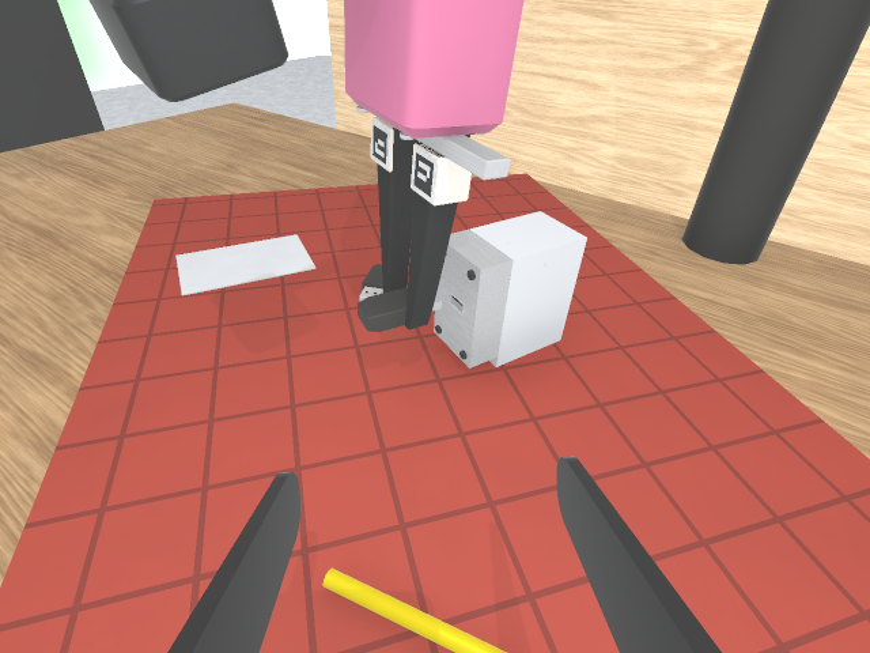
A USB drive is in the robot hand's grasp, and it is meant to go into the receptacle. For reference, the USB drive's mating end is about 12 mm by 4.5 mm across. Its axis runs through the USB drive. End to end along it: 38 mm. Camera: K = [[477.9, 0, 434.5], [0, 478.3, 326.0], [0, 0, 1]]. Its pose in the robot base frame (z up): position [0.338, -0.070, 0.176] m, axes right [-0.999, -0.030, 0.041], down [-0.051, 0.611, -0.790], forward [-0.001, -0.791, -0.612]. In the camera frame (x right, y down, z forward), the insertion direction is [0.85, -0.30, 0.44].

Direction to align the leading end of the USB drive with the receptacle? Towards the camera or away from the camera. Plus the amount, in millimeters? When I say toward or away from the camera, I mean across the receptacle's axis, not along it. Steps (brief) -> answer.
Tip at (436, 298), receptacle at (455, 302)
Gap along the axis ≈ 10.8 mm
Pushed straight in, it lands at (454, 292)
Its miss has a component of 1.9 px towards the camera
Scale that way ≈ 0.98 px/mm
Offset = 1.9 / 0.98 = 1.9 mm
Final answer: away, 1.9 mm

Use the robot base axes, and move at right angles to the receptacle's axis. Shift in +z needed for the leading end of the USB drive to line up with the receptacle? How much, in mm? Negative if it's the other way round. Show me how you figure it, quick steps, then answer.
Move down in the image ≈ 4.9 mm, along [-0.36, 0.54, -0.77]
Move away from the camera ≈ 1.9 mm, along [0.42, -0.64, -0.64]
z: 4.9 × -0.77 + 1.9 × -0.64 = -5.0 mm
Final answer: -5.0

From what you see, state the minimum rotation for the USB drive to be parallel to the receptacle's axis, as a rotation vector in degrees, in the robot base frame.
[0, 1, 4]

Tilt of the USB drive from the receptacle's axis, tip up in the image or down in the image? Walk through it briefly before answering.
Tip at (436, 298)
30 mm back along its center line: (379, 312)
If it were straight, that would be at (381, 315)
The difference has a component of 3.5 px up in the image
At about 2.16 px/mm, that's 3.5 / 2.16 = 1.6 mm
Its back end leans asin(1.6 / 30) = 3° that way, so its tip points down in the image
Final answer: down

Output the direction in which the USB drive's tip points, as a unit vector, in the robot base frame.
[-0.87, -0.49, -0.01]

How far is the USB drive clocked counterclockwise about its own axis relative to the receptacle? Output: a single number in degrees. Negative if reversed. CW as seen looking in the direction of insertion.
-1

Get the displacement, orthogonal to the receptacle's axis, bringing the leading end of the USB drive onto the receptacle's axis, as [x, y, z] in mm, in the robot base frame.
[-0.9, 1.4, -5.0]

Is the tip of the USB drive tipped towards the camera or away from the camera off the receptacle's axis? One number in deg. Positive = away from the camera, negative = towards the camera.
-3

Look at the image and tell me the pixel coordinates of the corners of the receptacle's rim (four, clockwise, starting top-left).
(449, 292), (463, 304), (462, 312), (448, 300)

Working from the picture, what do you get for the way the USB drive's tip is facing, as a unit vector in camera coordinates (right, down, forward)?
[0.88, -0.25, 0.40]
